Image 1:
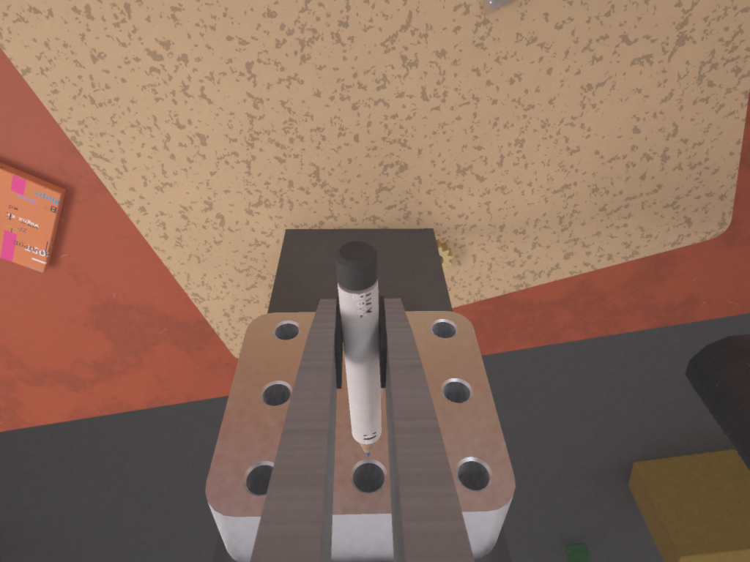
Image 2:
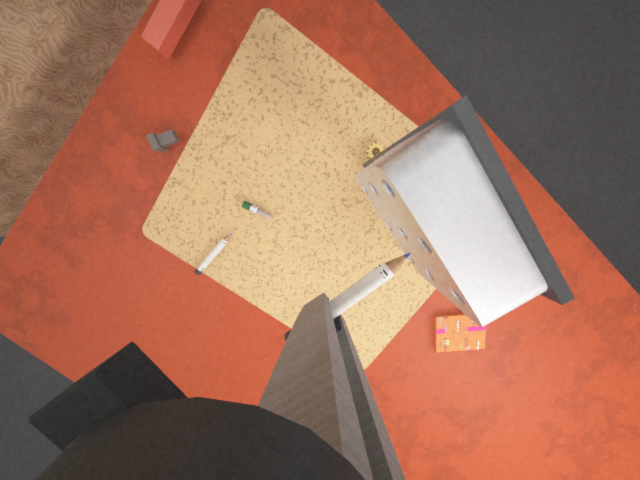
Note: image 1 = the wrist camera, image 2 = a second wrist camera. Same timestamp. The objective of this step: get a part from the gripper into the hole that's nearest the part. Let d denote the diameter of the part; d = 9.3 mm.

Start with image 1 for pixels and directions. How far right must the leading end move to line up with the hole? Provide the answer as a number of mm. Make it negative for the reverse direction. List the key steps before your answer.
Leading end at x=368, y=454, hole at x=368, y=475
Gap along the axis ≈ 7.8 mm
Pushed straight in, it lands at x=368, y=467
Its miss has a component of 0.8 px left
Scale that way ≈ 2.94 px/mm
Offset = 0.8 / 2.94 = 0.3 mm
Answer: 0.3
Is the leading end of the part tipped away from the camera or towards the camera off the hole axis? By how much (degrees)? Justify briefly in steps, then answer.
If it were straight, the part would be seen about 32° from end-on
It's seen about 30° from end-on
Its rear end leans 32 - 30 = 2° towards the camera, so its leading end points away from the camera
Answer: away, 2 degrees
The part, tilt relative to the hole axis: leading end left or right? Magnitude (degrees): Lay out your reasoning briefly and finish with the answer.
Leading end at x=368, y=454
50 mm back along its center line: x=362, y=356
If it were straight, that would be at x=368, y=349
The difference has a component of 6.6 px left
At about 3.74 px/mm, that's 6.6 / 3.74 = 1.8 mm
Its rear end leans asin(1.8 / 50) = 2° that way, so its leading end points right
Answer: right, 2 degrees
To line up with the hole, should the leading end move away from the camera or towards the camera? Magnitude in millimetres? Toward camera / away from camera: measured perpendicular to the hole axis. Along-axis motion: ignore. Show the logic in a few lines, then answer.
Image 1: leading end at x=368, y=454, hole at x=368, y=475
Image 2: leading end at x=410, y=253, hole at x=425, y=246
Let g be the gap along the axis, d the offset away from image 1's camera, and s the offset to the right in image 1
s ≈ -0.3 mm
In image 1 it looks 6.5 mm out along the axis: 0.5 g + 0.86 d = 6.5
In image 2 it looks 8.2 mm out along the axis: 0.98 g + 0.18 d - 0.09 s = 8.2
Solving: g = 7.8 mm, d = 3.0 mm
Answer: towards, 3.0 mm
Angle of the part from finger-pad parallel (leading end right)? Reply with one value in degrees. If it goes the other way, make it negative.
2
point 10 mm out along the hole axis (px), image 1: x=368, y=459
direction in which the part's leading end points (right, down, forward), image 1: [0.02, 0.76, 0.65]
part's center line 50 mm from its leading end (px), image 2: x=336, y=306
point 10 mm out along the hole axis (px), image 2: x=408, y=256
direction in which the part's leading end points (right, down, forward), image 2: [0.79, -0.60, -0.09]
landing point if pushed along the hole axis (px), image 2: x=422, y=245
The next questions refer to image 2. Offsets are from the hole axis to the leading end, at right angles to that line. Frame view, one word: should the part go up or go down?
down
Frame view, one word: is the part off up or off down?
up
